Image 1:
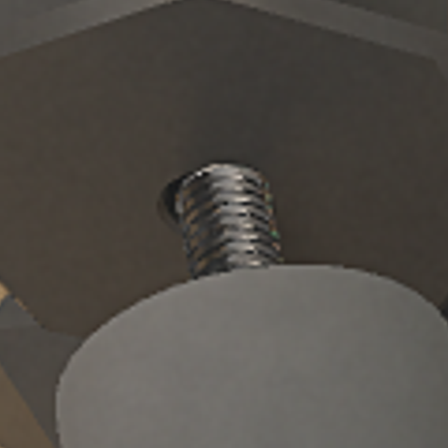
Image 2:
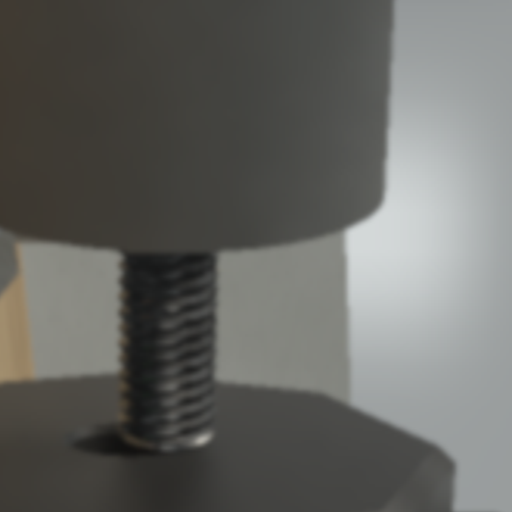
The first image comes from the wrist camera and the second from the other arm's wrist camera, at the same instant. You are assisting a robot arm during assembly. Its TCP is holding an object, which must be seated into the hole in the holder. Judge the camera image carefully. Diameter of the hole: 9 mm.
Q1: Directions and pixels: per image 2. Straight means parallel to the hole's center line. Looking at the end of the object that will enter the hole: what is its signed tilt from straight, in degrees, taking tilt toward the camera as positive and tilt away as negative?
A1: -10°
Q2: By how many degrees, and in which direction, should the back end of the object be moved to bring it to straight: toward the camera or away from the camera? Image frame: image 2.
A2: 10°, away from the camera
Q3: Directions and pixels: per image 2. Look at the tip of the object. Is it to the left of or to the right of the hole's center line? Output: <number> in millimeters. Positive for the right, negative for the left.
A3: 3.2
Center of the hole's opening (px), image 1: (216,208)
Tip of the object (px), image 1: (221,191)
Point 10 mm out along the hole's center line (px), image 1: (213,302)
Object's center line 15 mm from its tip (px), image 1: (248,335)
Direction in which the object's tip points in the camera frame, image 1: [-0.18, -0.88, 0.44]
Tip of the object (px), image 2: (166,433)
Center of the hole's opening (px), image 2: (126,439)
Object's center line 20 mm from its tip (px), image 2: (169,191)
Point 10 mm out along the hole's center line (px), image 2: (127,317)
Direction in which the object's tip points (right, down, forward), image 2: [-0.01, 0.92, 0.39]
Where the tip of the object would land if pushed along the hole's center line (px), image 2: (166,442)
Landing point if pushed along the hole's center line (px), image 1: (222,184)
